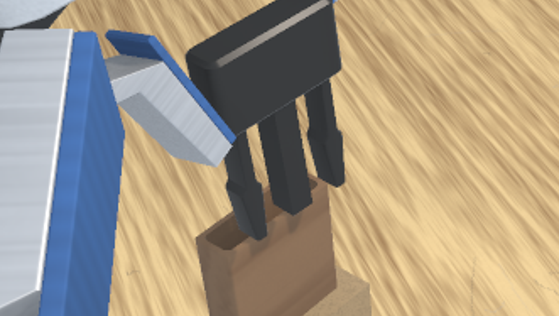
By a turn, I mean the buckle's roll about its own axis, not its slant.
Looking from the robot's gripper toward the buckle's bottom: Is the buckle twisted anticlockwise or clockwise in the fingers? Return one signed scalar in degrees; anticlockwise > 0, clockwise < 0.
-10
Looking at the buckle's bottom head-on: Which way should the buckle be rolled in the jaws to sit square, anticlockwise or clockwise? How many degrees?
Clockwise, 10°
